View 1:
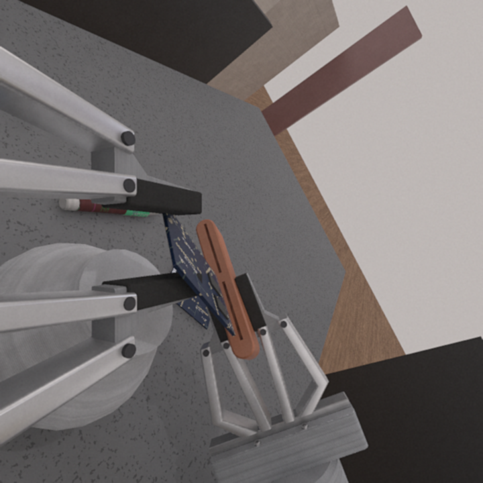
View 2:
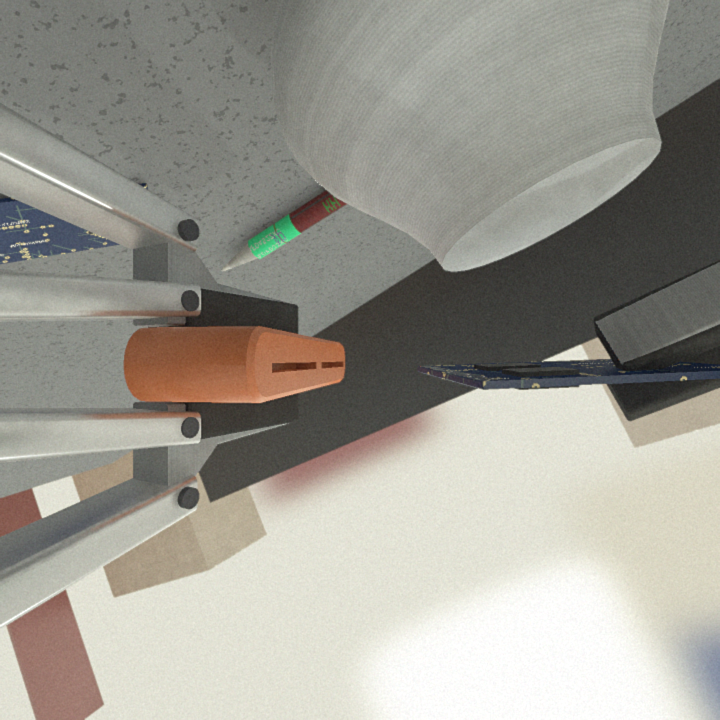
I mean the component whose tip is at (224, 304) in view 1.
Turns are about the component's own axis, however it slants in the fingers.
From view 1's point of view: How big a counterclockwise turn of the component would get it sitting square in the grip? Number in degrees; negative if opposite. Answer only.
-32

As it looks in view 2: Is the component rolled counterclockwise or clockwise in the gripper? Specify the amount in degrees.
32 deg clockwise
